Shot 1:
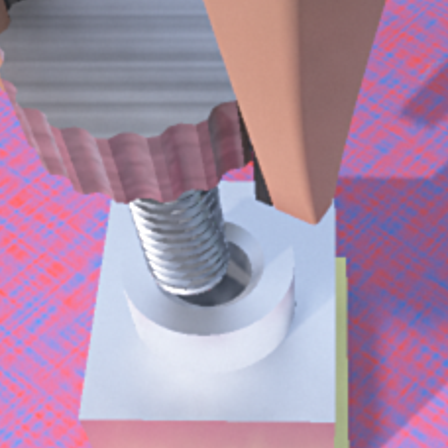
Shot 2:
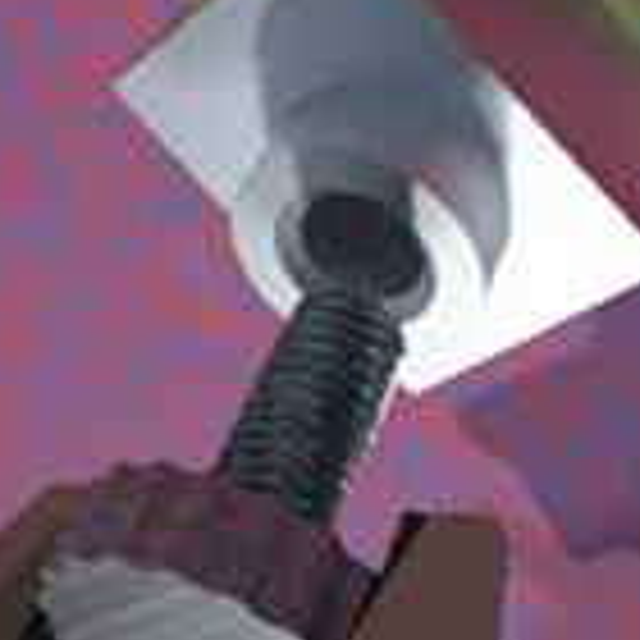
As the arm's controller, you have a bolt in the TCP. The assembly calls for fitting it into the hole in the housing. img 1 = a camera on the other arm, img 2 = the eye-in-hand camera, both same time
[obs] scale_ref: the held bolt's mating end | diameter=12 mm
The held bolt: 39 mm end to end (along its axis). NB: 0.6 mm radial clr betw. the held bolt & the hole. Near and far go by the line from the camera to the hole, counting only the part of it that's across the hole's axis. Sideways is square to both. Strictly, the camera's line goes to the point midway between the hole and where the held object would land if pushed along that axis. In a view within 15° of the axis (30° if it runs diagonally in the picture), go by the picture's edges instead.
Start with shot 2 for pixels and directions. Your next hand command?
Move the bolt 0.0028 m left and 0.0033 m closer to the camera. Then push it straight in.
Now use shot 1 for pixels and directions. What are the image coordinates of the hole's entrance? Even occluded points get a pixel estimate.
[208, 263]
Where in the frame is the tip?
[189, 263]
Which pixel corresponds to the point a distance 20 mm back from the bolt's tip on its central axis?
[165, 165]
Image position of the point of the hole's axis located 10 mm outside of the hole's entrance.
[201, 219]
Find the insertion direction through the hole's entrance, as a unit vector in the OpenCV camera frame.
[-0.03, 0.47, 0.88]
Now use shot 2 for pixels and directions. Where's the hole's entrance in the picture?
[354, 260]
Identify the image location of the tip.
[352, 329]
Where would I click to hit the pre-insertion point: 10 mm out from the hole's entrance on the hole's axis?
[317, 330]
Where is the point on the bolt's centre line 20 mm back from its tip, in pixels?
[277, 489]
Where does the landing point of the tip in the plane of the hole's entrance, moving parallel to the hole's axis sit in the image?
[368, 295]
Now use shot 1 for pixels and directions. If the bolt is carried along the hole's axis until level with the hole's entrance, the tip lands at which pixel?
[193, 283]
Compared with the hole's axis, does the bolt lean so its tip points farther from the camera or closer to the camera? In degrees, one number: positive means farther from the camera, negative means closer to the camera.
1
